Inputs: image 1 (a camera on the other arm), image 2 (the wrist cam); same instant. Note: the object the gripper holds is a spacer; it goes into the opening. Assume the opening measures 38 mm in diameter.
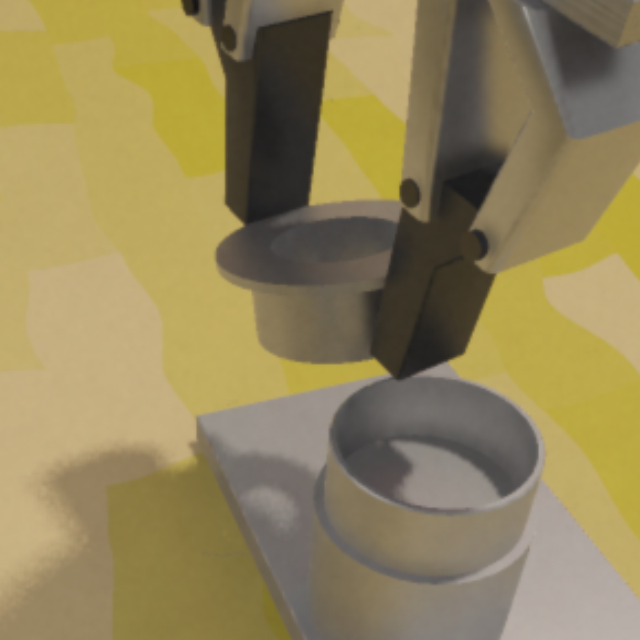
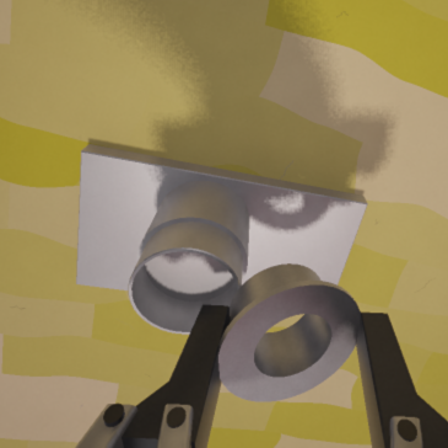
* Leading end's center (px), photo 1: (343, 325)
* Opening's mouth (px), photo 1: (436, 438)
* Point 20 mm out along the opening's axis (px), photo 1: (453, 350)
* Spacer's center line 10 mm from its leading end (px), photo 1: (340, 279)
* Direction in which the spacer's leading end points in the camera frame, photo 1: [0.13, 0.81, 0.58]
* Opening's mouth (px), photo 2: (185, 294)
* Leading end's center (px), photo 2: (278, 304)
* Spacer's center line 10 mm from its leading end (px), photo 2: (286, 326)
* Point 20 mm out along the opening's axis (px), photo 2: (172, 341)
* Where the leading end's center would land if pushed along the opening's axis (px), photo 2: (277, 295)
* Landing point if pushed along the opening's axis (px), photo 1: (342, 343)

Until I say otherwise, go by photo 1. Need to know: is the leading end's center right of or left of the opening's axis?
Left

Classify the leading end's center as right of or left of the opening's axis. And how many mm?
20.9 mm left

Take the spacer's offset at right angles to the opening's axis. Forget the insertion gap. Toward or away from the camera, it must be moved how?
Toward the camera

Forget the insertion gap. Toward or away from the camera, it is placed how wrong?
Too far away from the camera

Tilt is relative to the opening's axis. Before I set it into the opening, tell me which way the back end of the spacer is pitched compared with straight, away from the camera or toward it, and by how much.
Away from the camera by 10°

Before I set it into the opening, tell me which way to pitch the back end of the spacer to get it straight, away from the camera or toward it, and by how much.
Toward the camera by 10°

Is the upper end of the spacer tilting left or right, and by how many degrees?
Left, 9 degrees

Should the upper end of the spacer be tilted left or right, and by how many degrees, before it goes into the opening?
Right, 9 degrees
